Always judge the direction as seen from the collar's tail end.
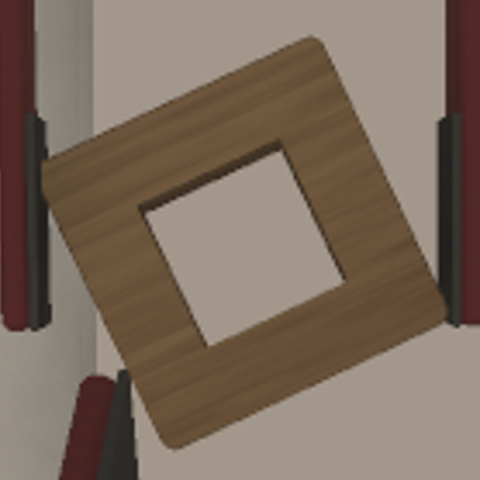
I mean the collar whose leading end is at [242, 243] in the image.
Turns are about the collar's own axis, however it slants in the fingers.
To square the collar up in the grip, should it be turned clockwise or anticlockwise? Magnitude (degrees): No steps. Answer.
25 degrees anticlockwise

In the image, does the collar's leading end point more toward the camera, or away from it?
toward

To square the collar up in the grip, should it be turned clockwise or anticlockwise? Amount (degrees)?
25 degrees anticlockwise
